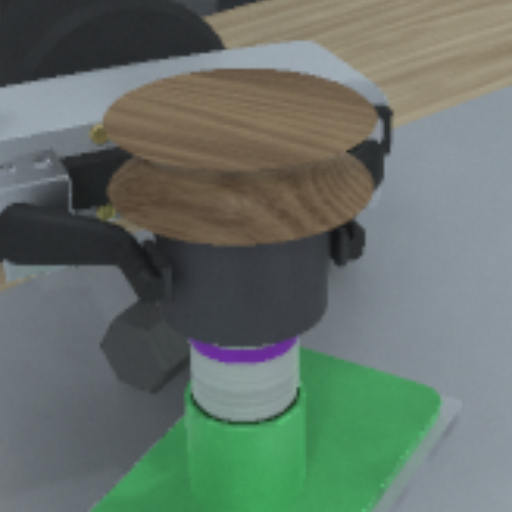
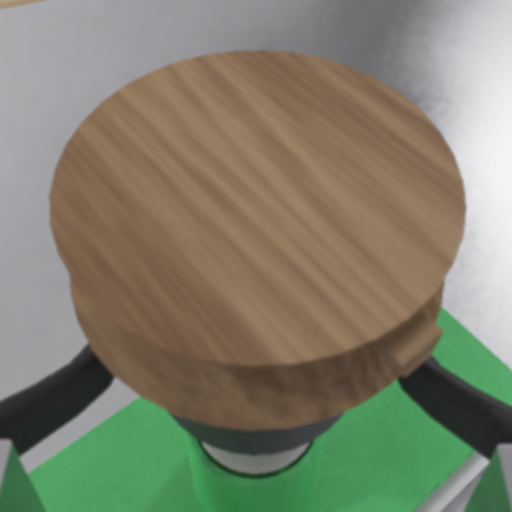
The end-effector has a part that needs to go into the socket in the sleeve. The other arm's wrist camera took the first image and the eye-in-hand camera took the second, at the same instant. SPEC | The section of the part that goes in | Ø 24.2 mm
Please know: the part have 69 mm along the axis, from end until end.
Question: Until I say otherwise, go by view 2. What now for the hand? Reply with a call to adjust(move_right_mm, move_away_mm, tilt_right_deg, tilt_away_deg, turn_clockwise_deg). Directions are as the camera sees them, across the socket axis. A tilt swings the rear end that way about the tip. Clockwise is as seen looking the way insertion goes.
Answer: adjust(0.0, 0.0, 0, 0, 0)
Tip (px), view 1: (244, 391)
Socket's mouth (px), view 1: (244, 391)
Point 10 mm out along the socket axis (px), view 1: (244, 356)
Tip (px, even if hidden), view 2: (255, 411)
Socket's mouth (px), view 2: (255, 411)
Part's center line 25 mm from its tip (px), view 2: (256, 345)
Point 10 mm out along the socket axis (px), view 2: (256, 387)
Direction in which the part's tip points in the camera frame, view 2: [-0.02, 0.74, 0.67]
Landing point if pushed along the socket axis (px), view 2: (255, 411)
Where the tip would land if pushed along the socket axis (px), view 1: (244, 391)

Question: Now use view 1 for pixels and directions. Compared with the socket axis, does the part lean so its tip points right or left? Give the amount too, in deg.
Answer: 0°
